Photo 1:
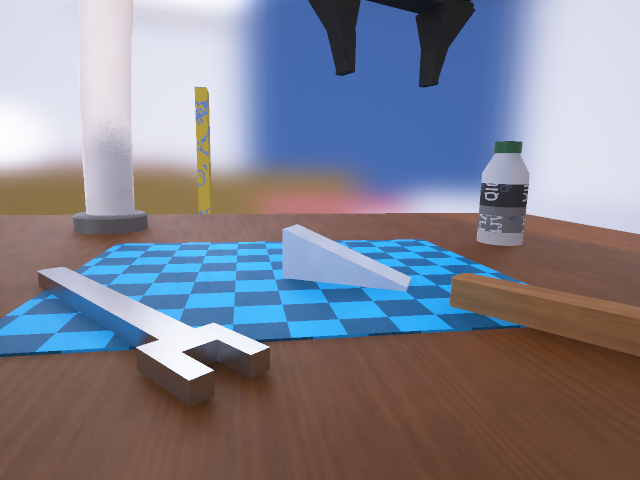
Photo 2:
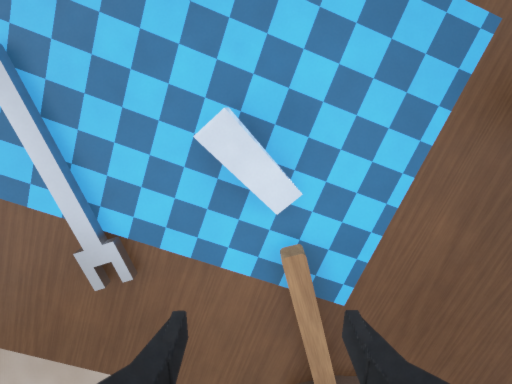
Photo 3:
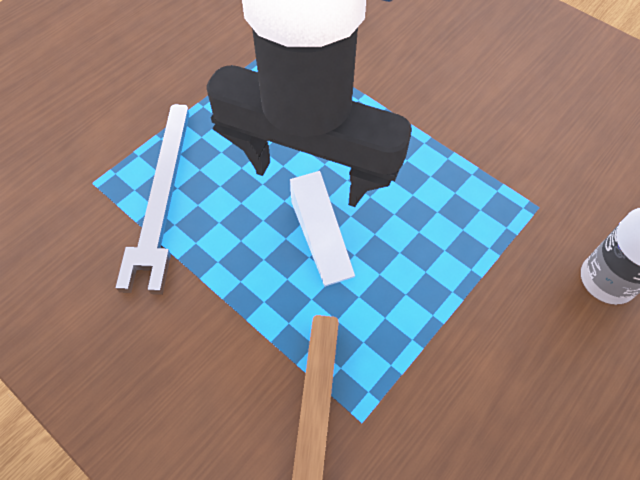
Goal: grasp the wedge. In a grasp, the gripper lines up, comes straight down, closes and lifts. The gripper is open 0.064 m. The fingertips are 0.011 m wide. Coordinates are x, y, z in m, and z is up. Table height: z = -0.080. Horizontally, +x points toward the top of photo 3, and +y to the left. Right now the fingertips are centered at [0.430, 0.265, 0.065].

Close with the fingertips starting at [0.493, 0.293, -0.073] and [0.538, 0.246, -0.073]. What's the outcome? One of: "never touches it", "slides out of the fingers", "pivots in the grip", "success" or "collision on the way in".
slides out of the fingers
